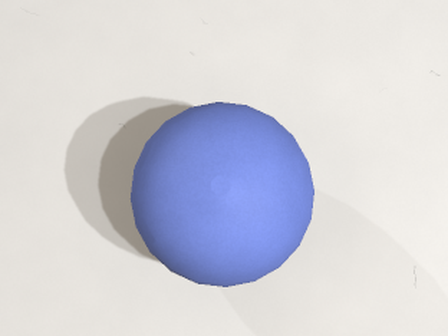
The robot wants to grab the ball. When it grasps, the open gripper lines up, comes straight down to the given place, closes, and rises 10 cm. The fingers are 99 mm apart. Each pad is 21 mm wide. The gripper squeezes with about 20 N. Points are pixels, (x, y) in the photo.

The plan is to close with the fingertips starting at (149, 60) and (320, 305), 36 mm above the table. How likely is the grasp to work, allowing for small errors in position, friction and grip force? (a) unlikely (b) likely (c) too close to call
b
